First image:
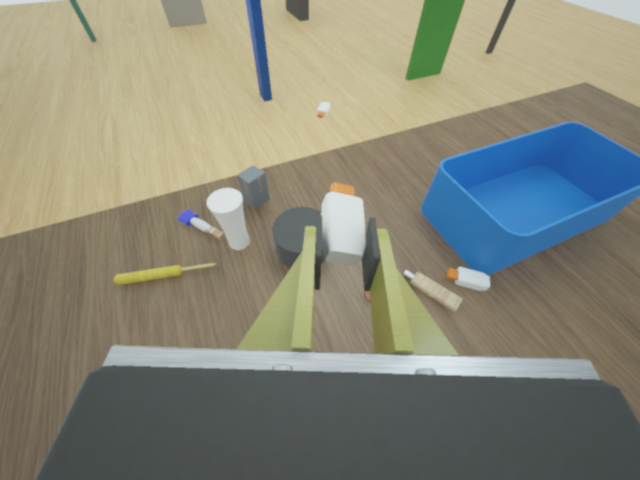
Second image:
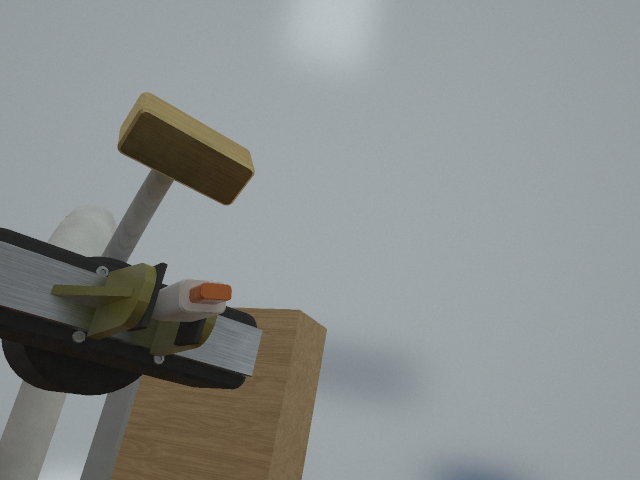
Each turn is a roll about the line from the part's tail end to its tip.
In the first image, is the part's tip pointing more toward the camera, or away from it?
away
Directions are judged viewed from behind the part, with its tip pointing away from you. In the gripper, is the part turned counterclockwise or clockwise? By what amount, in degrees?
clockwise, 14 degrees
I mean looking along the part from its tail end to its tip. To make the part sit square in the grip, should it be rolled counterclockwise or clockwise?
counterclockwise
